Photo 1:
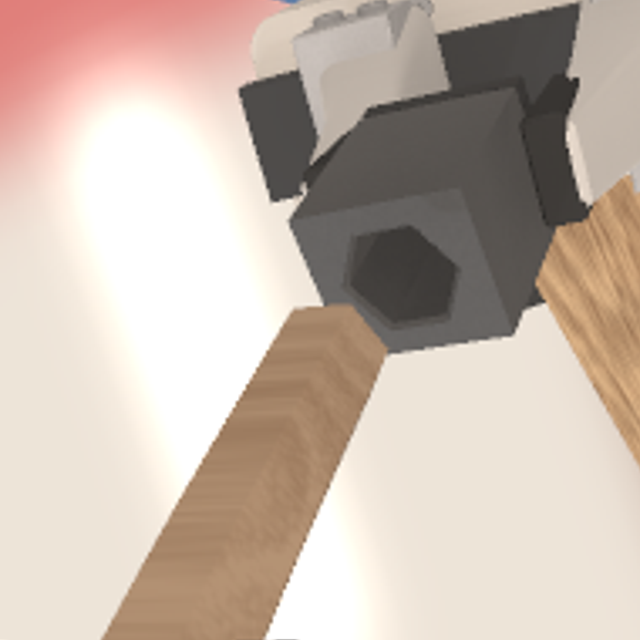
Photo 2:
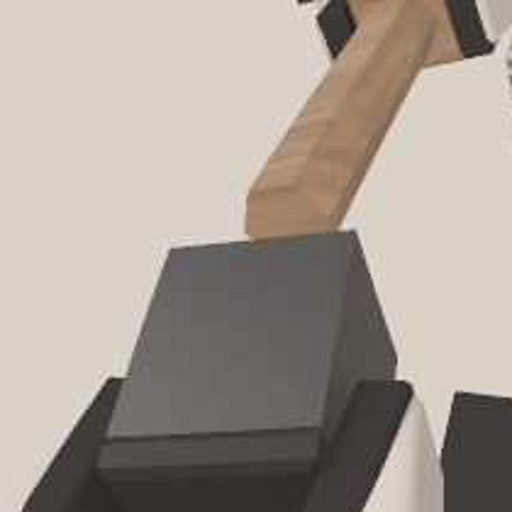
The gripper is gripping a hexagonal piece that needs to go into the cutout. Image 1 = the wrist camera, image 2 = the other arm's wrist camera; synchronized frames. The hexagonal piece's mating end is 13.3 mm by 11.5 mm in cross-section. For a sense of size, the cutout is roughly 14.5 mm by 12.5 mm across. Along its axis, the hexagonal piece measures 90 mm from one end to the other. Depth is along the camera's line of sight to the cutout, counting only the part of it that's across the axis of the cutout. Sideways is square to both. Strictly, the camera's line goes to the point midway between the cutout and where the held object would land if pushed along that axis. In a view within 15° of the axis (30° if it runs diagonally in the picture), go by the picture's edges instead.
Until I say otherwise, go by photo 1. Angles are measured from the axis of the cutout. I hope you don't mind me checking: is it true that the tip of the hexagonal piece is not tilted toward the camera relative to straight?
Yes

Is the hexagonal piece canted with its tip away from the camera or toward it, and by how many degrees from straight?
Tip away from the camera, 9°

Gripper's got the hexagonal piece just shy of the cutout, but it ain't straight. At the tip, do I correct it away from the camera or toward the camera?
Toward

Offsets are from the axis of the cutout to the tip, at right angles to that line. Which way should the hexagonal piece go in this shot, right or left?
It should go right.

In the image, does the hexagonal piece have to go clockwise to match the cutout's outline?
No.
